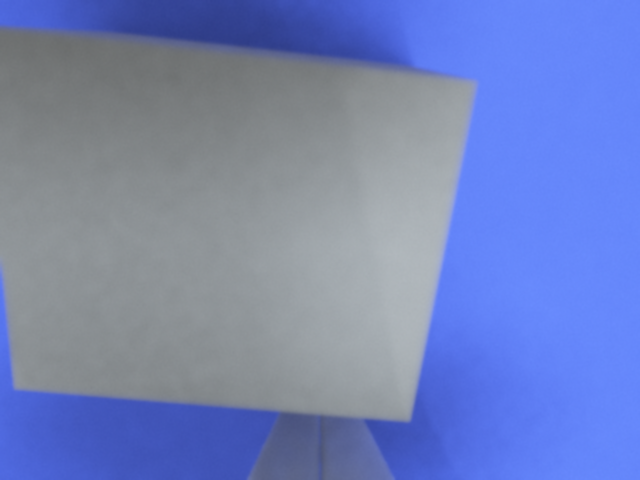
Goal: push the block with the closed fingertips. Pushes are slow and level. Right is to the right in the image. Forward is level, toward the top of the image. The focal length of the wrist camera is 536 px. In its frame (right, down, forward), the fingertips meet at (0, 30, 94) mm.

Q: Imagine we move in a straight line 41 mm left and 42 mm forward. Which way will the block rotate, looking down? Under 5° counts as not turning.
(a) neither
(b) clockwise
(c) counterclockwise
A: b

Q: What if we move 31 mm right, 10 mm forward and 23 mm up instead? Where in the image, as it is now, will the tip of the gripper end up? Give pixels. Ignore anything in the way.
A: (563, 464)

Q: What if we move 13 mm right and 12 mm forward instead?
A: (396, 353)

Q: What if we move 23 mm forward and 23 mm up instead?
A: (321, 375)
